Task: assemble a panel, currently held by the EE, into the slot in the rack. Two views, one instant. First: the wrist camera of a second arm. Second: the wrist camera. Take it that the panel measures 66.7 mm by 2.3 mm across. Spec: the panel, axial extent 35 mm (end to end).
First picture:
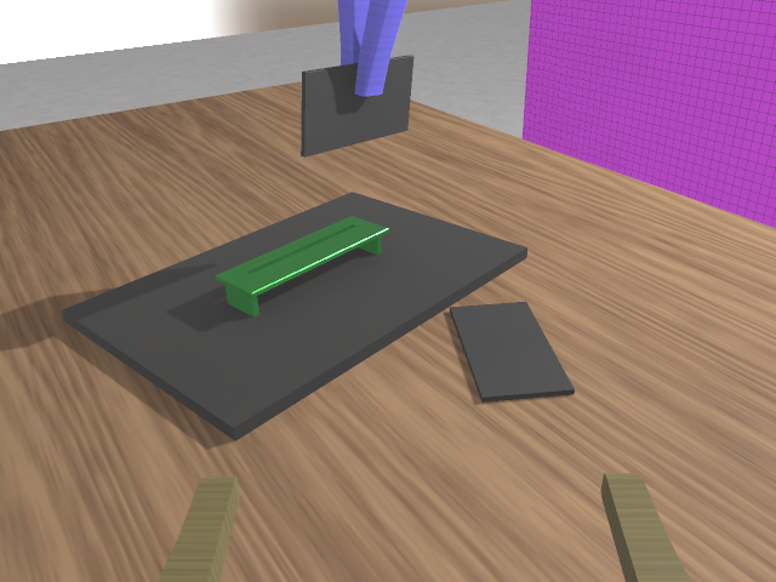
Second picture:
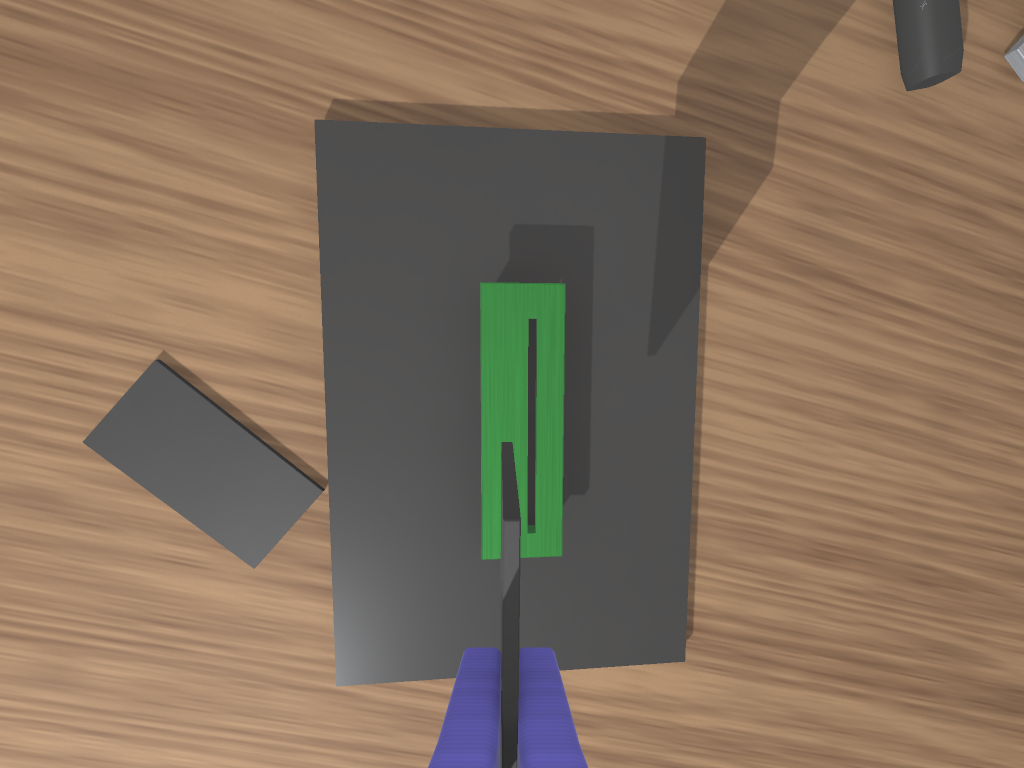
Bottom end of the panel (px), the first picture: [357, 142]
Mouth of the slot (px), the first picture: [304, 247]
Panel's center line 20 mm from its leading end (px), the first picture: [360, 98]
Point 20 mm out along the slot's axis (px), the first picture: [301, 208]
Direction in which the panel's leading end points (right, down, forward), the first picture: [-0.07, 0.87, 0.48]
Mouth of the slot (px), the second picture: [532, 428]
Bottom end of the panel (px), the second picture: [505, 593]
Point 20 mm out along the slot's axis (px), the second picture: [542, 442]
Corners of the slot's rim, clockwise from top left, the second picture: [528, 319], [537, 319], [535, 532], [527, 532]
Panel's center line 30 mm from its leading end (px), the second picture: [509, 713]
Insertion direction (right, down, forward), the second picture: [-0.10, -0.10, 0.99]
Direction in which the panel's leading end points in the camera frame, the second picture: [-0.03, -0.16, 0.99]
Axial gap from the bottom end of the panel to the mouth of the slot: 46.7 mm
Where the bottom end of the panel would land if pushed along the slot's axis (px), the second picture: [492, 512]
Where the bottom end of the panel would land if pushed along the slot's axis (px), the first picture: [362, 236]
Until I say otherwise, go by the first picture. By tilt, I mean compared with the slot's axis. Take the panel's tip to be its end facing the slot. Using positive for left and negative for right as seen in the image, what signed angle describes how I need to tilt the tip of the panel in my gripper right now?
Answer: -5°
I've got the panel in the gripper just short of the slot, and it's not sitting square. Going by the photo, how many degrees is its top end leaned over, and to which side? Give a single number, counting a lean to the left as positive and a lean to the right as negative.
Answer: -5°
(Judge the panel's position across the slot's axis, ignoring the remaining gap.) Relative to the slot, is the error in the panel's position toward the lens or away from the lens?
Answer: Away from the lens
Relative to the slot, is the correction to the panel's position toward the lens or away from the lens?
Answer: Toward the lens
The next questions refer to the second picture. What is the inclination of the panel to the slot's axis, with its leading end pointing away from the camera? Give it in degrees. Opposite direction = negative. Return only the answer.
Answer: -2
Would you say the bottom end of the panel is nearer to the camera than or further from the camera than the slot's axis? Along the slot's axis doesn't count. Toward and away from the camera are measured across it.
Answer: Further
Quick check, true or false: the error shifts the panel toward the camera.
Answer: False
